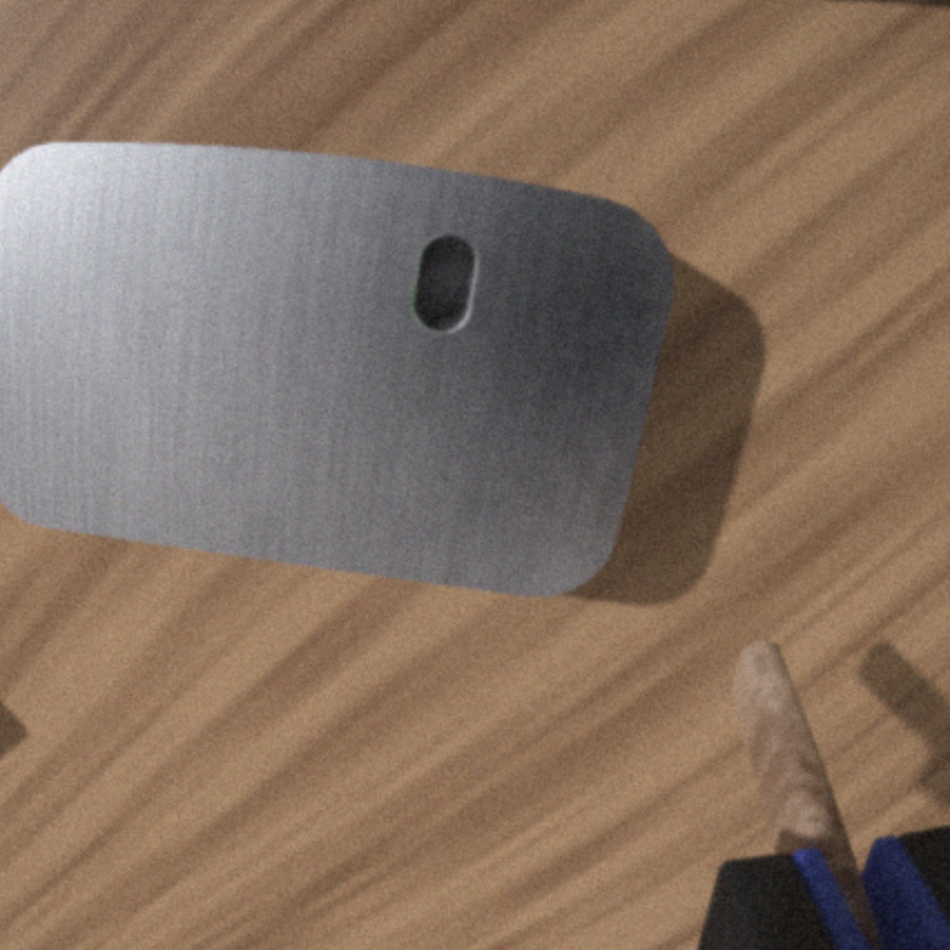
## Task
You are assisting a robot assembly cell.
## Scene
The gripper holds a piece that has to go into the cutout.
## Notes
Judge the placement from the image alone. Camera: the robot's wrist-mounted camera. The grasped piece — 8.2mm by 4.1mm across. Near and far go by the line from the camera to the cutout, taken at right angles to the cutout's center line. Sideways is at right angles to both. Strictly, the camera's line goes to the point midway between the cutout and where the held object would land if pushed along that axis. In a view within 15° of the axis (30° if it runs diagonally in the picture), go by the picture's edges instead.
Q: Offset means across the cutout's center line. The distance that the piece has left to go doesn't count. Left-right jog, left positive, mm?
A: 7 mm
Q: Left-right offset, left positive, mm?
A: -7 mm
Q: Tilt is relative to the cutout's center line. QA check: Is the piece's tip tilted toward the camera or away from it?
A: The tip is tilted 8.3° toward the camera.
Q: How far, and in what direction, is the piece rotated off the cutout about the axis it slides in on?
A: 10.5 degrees counterclockwise
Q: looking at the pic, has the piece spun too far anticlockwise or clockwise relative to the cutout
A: anticlockwise
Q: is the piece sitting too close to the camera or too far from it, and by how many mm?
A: too far from the camera, 44 mm
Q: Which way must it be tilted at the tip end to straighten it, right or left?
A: left
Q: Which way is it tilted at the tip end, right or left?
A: right
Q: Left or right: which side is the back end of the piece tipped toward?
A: Left
